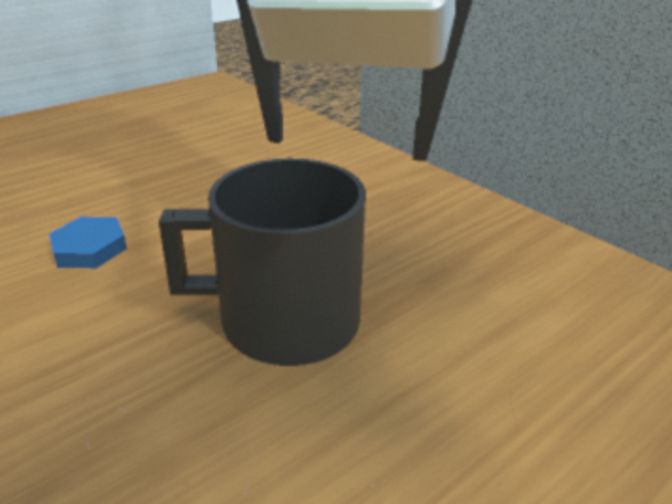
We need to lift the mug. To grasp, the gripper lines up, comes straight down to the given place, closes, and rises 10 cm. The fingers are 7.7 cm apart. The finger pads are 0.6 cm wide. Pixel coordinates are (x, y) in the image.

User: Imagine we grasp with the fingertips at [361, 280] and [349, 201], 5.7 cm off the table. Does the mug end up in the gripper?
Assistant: No
